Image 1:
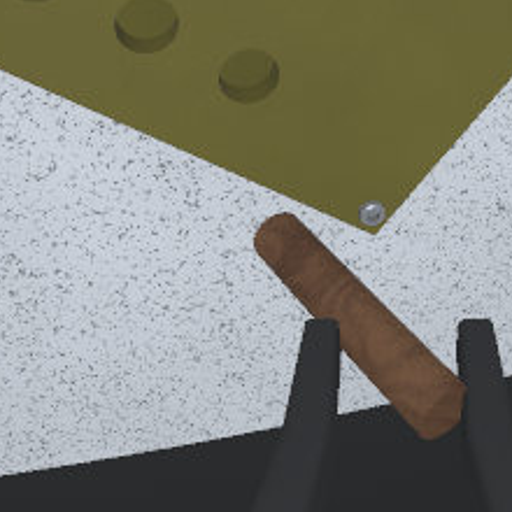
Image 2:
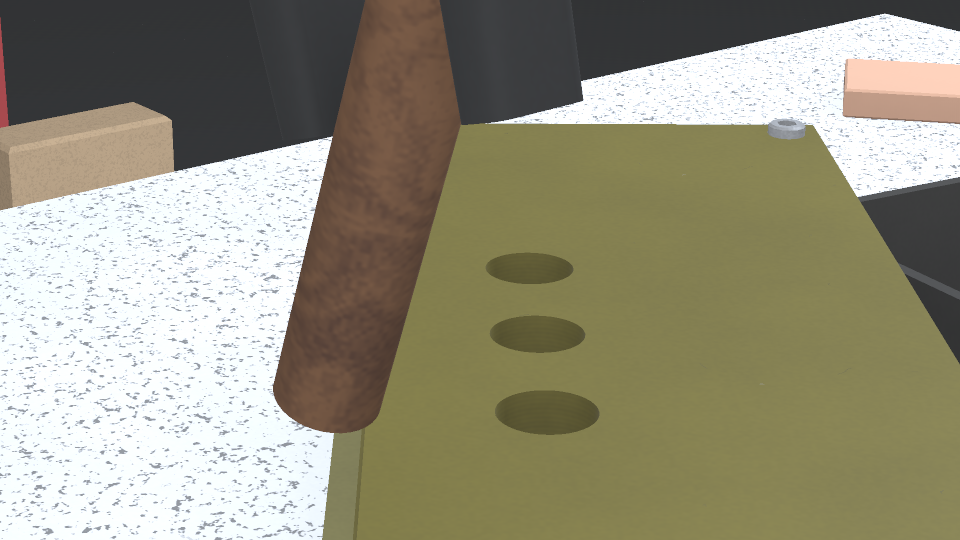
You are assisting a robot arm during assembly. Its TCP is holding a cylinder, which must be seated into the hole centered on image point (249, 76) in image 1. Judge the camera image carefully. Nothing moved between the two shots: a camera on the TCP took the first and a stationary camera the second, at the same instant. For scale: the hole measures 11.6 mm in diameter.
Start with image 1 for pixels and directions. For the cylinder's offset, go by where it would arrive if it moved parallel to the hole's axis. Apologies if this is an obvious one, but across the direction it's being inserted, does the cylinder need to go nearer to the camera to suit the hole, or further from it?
nearer

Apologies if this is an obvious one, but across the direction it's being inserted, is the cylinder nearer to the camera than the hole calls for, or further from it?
further

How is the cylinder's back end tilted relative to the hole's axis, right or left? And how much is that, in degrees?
Right, 20 degrees

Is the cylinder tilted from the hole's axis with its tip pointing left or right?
Left
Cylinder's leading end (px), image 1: (277, 235)
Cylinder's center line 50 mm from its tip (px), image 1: (431, 398)
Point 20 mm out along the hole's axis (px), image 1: (264, 132)
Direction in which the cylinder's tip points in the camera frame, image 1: [-0.59, -0.53, 0.60]
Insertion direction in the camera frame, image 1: [-0.28, -0.64, 0.71]
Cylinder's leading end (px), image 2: (327, 396)
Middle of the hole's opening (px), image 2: (547, 412)
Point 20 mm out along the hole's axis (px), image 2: (551, 242)
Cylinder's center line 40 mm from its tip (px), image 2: (416, 53)
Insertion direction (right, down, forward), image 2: [-0.01, 0.93, 0.36]
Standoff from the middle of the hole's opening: 11.1 mm
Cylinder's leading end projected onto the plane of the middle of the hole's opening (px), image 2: (329, 496)
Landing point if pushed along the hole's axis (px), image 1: (268, 202)
